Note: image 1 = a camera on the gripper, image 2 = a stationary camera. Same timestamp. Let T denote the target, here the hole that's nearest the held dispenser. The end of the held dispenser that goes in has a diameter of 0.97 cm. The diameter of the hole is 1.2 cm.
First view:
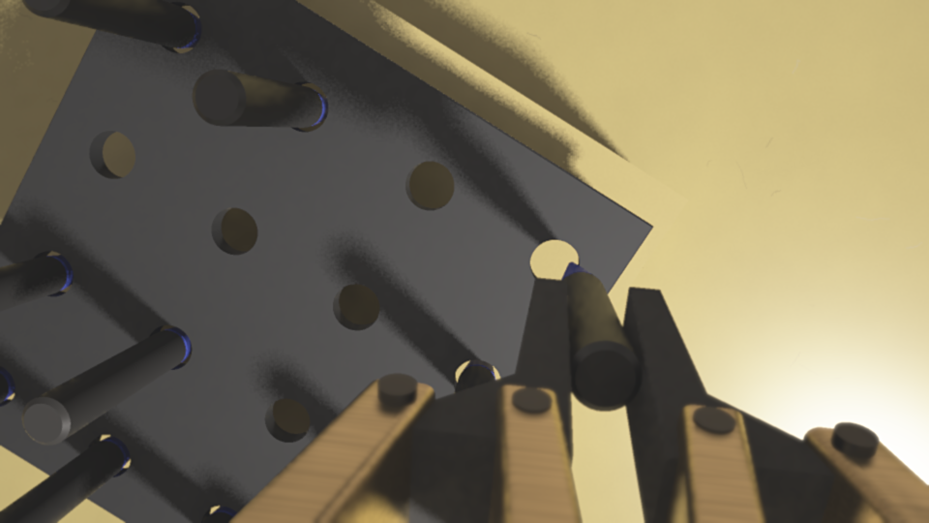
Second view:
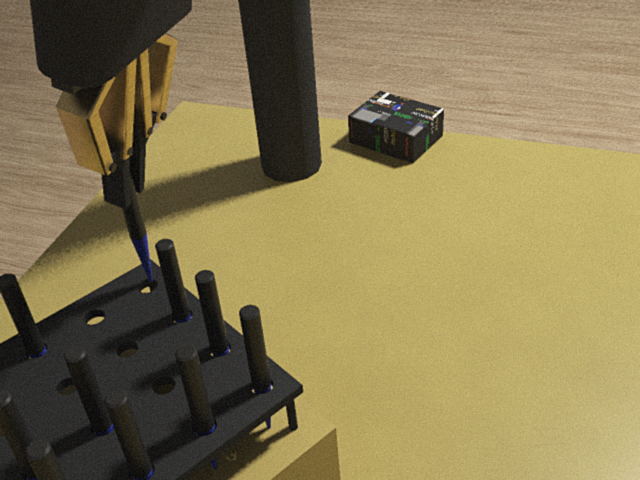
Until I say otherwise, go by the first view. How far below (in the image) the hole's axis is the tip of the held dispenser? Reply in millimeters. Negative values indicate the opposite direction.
0

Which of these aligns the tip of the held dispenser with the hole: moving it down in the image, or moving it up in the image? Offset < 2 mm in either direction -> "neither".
neither
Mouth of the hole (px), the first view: [554, 264]
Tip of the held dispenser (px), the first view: [571, 265]
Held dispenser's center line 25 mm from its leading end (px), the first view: [577, 285]
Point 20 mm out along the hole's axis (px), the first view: [557, 280]
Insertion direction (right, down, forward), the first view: [0.09, -0.16, 0.98]
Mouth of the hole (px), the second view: [147, 285]
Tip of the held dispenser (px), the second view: [150, 280]
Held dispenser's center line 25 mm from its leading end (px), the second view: [142, 248]
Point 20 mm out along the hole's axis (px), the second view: [140, 260]
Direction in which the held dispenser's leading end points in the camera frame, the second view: [0.06, 0.77, 0.63]
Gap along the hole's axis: 0 mm
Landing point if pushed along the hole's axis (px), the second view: [150, 281]
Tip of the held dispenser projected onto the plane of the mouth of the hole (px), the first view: [571, 265]
